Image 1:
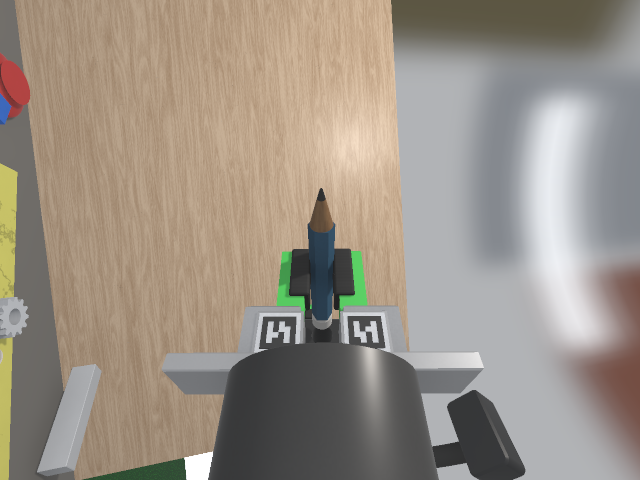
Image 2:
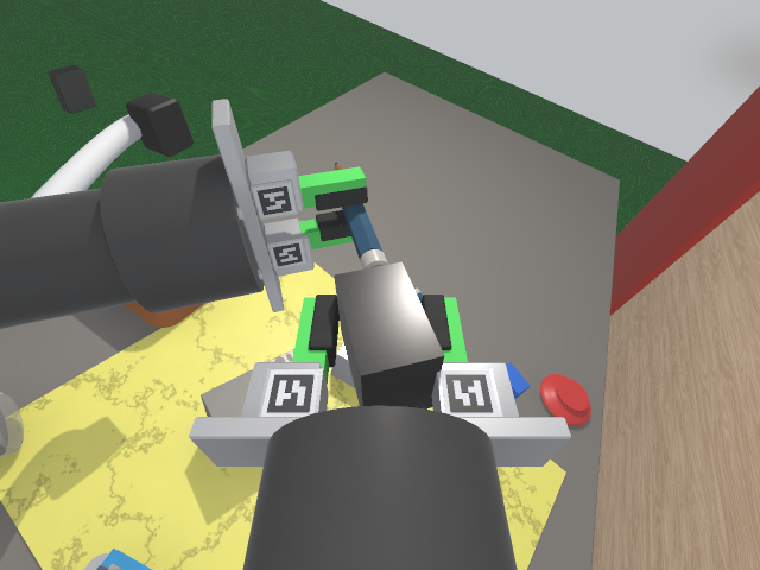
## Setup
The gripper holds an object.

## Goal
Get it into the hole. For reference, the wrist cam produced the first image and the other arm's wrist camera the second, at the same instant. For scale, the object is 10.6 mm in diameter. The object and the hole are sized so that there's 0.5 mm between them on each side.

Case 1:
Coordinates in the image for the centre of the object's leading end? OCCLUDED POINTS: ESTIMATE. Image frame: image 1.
(322, 321)

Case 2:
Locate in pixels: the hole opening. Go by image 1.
(322, 335)

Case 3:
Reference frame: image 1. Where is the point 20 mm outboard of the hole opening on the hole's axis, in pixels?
(322, 316)

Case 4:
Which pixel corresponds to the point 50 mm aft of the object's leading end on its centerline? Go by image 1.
(321, 261)

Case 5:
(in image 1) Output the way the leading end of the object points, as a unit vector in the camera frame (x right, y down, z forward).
[0.01, 0.70, 0.71]

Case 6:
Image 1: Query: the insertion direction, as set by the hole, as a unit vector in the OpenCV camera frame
[0.01, 0.70, 0.71]

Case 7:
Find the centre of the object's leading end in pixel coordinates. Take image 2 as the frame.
(377, 272)

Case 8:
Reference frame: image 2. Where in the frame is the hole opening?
(371, 287)

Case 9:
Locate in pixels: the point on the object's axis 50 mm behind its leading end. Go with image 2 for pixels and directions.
(350, 201)

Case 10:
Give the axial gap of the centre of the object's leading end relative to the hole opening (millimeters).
7 mm

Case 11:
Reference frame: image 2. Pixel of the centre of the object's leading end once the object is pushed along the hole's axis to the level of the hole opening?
(382, 285)

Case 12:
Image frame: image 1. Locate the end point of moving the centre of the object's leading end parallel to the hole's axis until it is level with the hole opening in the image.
(322, 328)

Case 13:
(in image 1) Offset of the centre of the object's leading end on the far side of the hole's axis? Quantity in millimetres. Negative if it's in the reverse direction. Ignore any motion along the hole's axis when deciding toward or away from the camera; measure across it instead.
4

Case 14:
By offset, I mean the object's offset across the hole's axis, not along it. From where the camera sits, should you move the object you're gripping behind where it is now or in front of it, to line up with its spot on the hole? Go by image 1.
In front
